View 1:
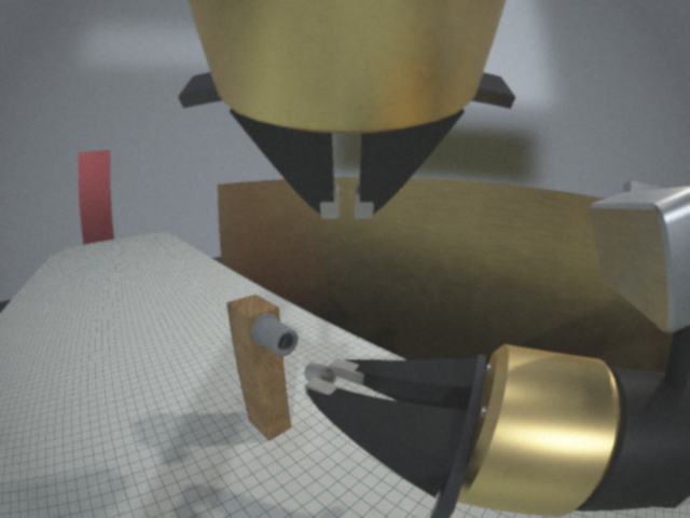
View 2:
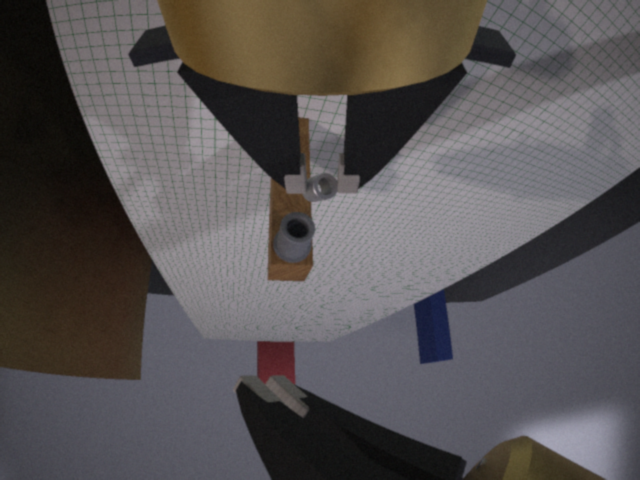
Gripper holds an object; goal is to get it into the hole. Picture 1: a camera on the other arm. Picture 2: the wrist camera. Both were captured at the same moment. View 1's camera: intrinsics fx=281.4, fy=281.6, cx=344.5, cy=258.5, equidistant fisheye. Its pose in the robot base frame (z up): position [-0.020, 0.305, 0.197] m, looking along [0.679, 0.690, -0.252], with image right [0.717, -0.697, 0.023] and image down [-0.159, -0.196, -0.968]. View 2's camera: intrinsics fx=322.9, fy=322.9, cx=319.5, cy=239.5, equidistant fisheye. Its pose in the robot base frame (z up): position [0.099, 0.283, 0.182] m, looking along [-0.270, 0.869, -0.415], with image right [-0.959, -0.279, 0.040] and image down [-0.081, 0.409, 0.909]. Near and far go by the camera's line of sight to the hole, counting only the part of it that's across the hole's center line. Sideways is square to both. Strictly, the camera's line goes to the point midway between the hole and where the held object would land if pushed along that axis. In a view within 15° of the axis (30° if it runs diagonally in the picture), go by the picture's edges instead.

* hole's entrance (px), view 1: [287, 343]
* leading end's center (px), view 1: [313, 372]
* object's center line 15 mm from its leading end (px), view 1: [326, 375]
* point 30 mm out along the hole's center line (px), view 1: [319, 362]
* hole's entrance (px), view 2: [298, 226]
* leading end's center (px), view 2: [313, 189]
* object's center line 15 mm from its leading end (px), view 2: [325, 186]
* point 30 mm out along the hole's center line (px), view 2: [307, 198]
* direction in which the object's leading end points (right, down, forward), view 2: [-0.37, -0.04, 0.93]
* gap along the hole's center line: 28.6 mm
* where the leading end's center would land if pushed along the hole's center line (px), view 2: [303, 217]
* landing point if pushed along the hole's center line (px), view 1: [283, 353]
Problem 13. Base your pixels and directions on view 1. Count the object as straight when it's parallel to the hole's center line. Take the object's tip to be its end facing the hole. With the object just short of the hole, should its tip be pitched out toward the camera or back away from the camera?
Out toward the camera
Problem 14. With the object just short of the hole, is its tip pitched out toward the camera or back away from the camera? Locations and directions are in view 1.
Back away from the camera
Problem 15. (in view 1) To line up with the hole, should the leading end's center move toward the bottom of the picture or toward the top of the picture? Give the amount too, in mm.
up, 6.7 mm
